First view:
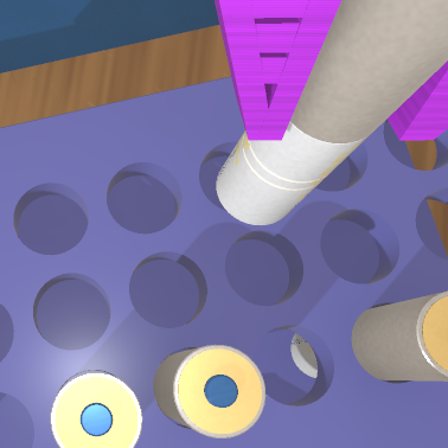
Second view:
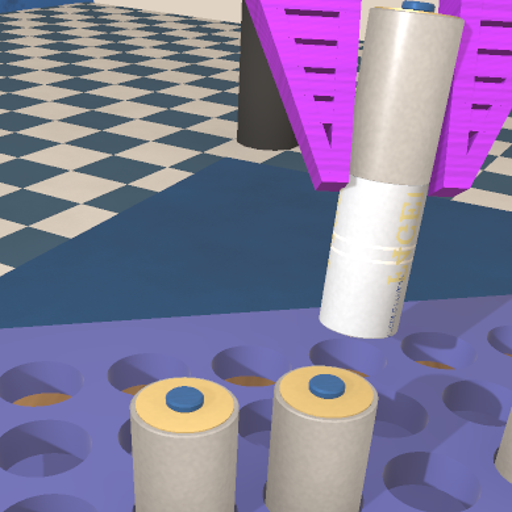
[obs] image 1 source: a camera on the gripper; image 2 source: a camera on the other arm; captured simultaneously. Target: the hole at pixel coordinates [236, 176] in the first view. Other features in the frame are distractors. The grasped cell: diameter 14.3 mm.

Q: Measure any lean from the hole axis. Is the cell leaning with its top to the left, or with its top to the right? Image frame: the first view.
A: Top to the right
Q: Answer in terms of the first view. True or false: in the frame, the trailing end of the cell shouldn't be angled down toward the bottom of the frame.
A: False
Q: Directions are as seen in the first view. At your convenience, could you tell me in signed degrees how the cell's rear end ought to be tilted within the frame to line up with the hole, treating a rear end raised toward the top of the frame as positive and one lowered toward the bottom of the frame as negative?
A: -7°
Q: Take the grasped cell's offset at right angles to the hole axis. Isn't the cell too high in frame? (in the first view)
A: No
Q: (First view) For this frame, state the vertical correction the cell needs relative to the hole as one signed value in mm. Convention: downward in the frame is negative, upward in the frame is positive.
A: +7 mm
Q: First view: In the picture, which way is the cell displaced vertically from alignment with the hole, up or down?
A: Down
